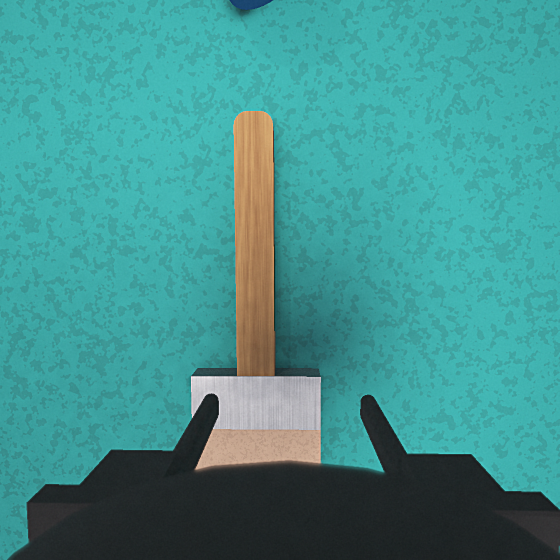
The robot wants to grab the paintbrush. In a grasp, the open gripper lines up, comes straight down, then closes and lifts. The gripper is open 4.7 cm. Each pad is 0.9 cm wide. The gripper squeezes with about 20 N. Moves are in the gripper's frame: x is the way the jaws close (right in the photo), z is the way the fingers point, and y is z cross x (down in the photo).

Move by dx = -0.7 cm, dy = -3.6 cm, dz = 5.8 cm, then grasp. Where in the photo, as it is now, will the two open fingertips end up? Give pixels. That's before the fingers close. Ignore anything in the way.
(227, 284) and (324, 284)

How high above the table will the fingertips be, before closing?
0.7 cm

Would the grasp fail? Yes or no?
No
